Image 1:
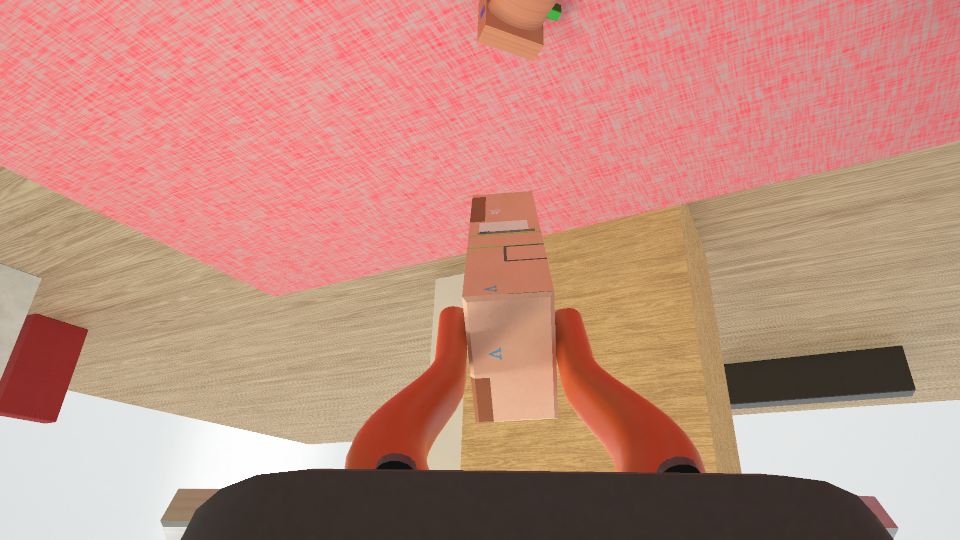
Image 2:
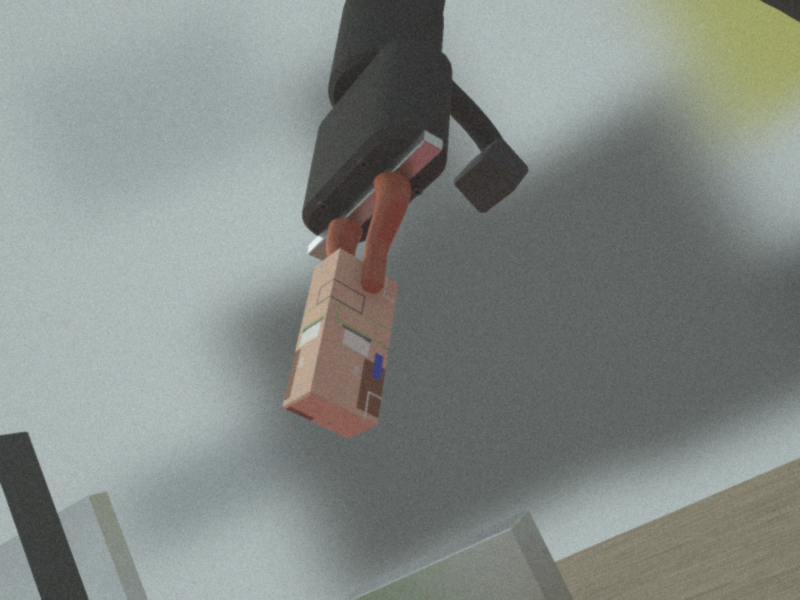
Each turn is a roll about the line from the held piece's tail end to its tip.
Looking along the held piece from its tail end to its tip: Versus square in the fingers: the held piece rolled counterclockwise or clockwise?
Counterclockwise
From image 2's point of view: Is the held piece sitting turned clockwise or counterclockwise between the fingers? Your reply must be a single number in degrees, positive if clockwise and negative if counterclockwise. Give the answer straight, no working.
6
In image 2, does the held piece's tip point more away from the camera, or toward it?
Toward
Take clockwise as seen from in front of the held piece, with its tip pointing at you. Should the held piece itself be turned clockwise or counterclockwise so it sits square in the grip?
Counterclockwise
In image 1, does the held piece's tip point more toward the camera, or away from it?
Away
